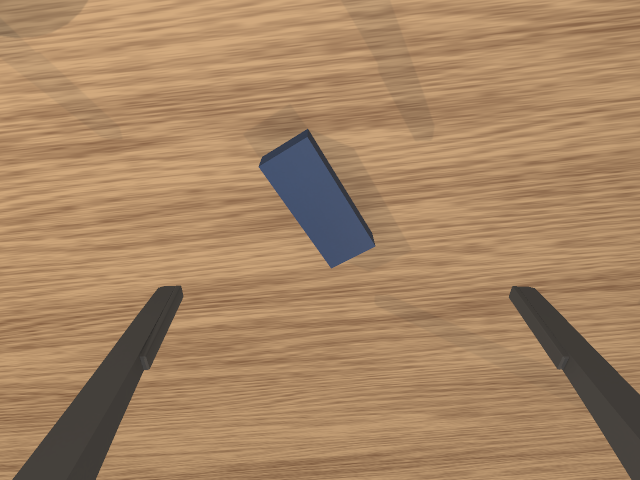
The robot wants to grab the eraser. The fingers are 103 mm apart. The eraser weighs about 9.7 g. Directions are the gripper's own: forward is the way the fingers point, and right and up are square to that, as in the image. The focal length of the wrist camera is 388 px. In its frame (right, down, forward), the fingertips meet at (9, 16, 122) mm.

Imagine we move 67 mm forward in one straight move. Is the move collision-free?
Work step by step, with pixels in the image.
Path of the gripper's tip: (347, 290) to (337, 201)
Height above the table: 47 mm to -20 mm
After 48 mm, a finger hits the table at (463, 217).
Answer: No.
